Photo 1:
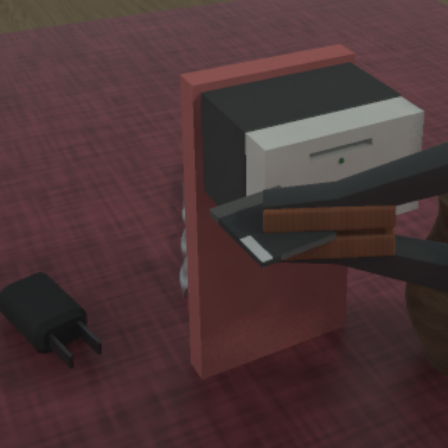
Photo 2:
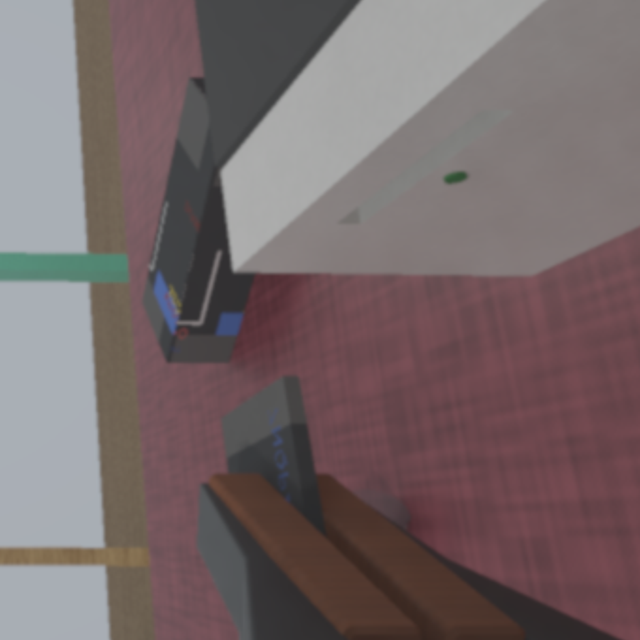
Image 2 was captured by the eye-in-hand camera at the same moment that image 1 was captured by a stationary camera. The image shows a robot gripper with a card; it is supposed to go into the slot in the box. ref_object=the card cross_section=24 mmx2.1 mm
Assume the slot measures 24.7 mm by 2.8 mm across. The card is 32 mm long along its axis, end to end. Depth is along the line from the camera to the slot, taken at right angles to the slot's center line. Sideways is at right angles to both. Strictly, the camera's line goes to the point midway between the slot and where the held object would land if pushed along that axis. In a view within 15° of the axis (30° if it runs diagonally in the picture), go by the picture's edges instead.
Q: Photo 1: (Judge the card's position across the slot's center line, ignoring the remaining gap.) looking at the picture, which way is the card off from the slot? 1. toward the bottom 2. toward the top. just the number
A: 1
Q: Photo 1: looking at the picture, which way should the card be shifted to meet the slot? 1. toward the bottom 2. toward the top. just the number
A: 2
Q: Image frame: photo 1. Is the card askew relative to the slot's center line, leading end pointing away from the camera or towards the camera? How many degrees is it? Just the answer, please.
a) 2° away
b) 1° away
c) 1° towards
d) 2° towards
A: d
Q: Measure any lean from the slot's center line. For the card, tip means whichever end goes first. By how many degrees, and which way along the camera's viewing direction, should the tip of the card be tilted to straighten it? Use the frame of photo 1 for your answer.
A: 2° away from the camera
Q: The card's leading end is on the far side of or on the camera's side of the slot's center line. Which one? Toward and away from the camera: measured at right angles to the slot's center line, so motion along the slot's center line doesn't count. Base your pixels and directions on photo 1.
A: camera's side
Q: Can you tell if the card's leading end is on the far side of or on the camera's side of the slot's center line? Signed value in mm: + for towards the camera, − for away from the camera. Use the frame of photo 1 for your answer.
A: 27.8
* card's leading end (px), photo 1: [244, 199]
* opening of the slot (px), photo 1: [341, 149]
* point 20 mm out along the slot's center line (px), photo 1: [373, 174]
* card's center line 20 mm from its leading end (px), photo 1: [278, 230]
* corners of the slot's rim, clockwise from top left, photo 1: [309, 153], [372, 137], [371, 145], [309, 161]
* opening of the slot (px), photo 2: [412, 175]
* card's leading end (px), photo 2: [256, 398]
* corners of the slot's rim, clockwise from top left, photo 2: [336, 223], [482, 110], [514, 110], [360, 224]
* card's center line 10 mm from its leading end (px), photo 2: [267, 470]
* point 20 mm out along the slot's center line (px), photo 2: [455, 377]
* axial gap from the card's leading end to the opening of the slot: 13.7 mm
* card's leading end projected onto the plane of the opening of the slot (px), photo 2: [244, 304]
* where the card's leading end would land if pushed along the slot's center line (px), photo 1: [226, 179]
